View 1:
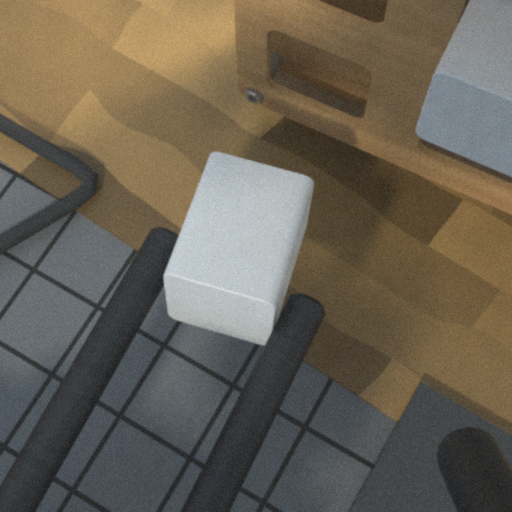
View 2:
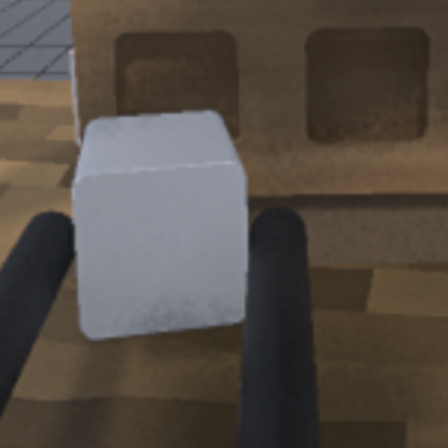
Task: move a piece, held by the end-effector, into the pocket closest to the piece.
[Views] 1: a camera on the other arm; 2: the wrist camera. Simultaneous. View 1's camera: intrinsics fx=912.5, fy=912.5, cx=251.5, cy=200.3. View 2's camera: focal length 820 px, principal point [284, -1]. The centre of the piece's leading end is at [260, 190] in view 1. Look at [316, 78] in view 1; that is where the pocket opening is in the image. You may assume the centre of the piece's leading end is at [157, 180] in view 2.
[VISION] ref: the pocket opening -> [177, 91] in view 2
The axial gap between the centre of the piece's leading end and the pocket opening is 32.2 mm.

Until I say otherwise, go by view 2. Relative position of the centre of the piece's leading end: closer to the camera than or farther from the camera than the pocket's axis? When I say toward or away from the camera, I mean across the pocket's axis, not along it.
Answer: farther

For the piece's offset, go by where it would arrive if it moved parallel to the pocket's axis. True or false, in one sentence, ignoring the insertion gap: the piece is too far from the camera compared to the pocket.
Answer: True, it is too far from the camera.

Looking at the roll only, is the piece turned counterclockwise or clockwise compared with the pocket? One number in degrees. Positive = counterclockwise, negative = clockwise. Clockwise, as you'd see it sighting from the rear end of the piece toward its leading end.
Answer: 0

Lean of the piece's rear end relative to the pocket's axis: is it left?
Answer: no

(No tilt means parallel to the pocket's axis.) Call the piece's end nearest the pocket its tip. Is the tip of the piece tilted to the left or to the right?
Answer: The tip is tilted to the left.

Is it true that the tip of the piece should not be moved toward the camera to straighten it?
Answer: No

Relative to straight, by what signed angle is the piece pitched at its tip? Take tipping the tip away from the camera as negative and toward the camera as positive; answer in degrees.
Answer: -10°
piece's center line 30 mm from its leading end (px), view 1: [225, 293]
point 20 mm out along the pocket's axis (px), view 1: [282, 139]
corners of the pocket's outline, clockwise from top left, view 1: [266, 26], [373, 70], [361, 127], [266, 86]
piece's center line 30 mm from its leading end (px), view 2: [162, 238]
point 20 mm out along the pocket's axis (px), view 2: [165, 121]
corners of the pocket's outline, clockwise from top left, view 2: [111, 32], [237, 30], [240, 147], [119, 149]
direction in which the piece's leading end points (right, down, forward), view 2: [-0.18, -0.10, 0.98]
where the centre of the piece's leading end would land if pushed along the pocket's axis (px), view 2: [177, 121]
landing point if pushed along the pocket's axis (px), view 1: [313, 93]
